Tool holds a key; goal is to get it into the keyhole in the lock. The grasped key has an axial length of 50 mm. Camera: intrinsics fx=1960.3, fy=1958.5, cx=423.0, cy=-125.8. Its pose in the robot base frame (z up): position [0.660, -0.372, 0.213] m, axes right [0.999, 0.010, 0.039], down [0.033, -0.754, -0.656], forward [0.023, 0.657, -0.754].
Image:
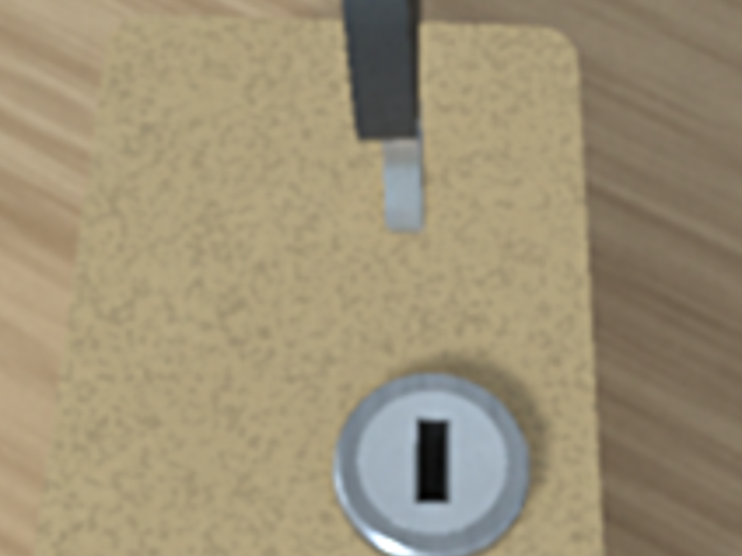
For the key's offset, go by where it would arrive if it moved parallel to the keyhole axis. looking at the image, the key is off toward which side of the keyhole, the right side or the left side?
the left side
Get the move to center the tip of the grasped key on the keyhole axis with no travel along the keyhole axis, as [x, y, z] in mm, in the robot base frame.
[3.6, -1.6, 0.0]
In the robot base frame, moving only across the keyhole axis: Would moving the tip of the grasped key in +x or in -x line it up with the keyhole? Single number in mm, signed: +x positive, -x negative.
3.6
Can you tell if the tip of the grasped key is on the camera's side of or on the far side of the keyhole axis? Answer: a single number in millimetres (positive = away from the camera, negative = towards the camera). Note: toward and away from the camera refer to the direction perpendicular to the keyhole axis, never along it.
1.4
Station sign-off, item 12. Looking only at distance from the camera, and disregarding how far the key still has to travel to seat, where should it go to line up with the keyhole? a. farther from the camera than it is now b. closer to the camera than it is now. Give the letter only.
b
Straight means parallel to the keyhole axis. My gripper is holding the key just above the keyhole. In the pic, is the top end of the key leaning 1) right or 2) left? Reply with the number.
2
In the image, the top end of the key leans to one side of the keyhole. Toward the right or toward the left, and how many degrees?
Toward the left, 4°
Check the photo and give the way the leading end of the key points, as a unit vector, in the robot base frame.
[0.07, 0.00, -1.00]
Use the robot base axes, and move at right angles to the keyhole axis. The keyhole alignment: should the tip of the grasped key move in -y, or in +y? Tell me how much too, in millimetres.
-y, 1.6 mm
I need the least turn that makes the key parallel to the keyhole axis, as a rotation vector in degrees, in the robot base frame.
[0, 4, 0]
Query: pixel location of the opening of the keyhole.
(432, 460)
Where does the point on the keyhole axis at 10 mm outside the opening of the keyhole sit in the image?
(437, 412)
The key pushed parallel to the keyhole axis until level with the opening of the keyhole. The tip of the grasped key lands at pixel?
(393, 442)
